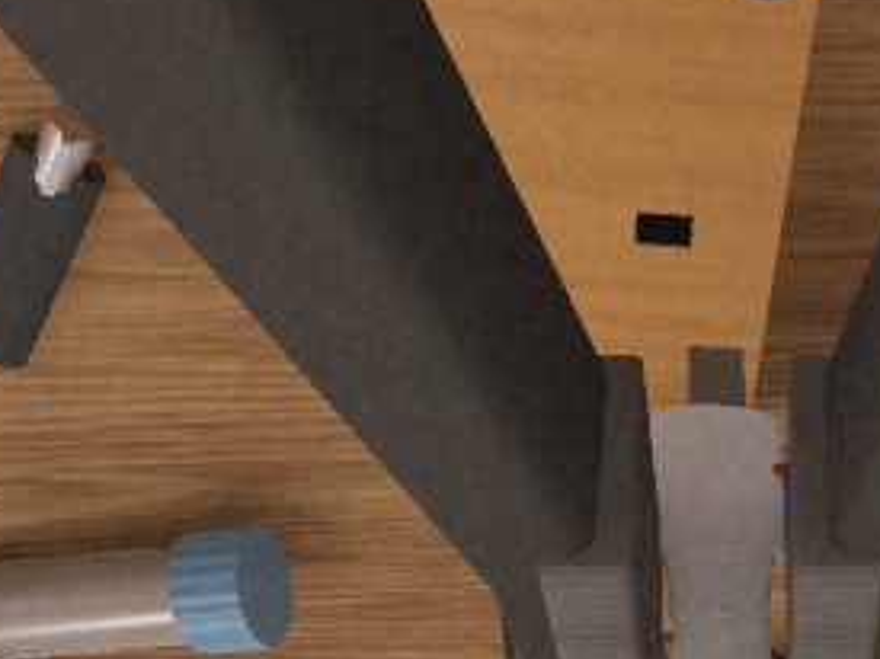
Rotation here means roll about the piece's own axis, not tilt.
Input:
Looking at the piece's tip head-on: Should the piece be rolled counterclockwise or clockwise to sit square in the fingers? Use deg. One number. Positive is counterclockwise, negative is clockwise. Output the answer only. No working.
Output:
-7.2
